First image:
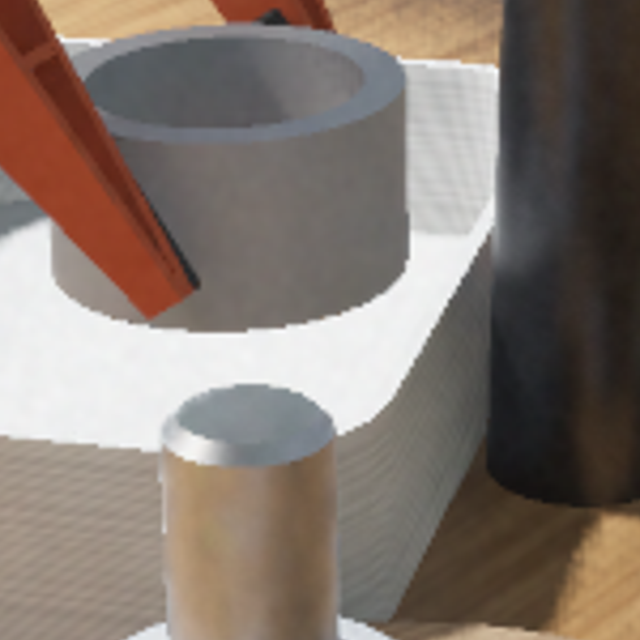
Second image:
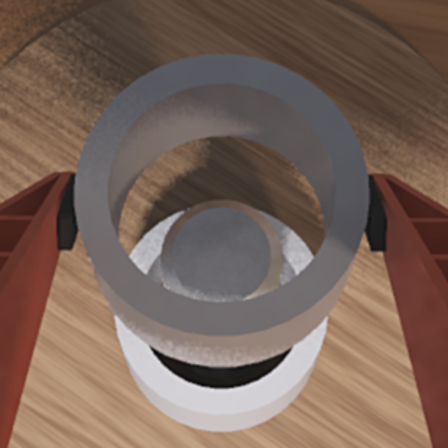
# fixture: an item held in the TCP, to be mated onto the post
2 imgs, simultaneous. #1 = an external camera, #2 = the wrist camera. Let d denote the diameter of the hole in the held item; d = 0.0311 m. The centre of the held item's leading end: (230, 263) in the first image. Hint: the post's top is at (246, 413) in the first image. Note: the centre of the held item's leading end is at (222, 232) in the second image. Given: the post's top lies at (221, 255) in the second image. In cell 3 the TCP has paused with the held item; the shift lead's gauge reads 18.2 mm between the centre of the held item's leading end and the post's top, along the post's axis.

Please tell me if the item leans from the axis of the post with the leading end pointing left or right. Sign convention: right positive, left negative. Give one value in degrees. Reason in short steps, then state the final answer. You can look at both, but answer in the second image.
Leading end at (222, 232)
20 mm back along its center line: (221, 192)
If it were straight, that would be at (222, 191)
The difference has a component of 0.4 px left
At about 7.3 px/mm, that's 0.4 / 7.3 = 0.1 mm
Its upper end leans asin(0.1 / 20) = 0° that way
Final answer: 0
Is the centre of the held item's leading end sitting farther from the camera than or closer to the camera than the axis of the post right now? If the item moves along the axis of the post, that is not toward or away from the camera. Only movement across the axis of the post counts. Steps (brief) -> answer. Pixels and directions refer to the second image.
The second image: leading end at (222, 232), post at (221, 255)
The first image: leading end at (230, 263), post at (246, 413)
Let g be the gap along the axis, d the offset away from the second image's camera, and s the offset to the right in the second image
s ≈ 0.0 mm
In the second image it looks 3.3 mm out along the axis: 0.26 g + 0.96 d = 3.3
In the first image it looks 16.8 mm out along the axis: 0.91 g - 0.2 d - 0.37 s = 16.8
Solving: g = 18.1 mm, d = -1.5 mm
Final answer: closer
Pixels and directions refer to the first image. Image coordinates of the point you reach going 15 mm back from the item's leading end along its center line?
(225, 137)
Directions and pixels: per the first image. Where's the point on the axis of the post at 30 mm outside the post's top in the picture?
(239, 167)
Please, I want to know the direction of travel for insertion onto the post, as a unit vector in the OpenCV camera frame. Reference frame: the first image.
[0.03, 0.92, 0.40]
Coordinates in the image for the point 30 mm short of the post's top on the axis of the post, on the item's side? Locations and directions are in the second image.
(221, 199)
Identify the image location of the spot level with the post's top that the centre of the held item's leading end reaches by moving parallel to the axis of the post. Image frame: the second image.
(221, 264)
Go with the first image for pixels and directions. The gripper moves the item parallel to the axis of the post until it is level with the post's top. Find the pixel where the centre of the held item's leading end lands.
(234, 411)
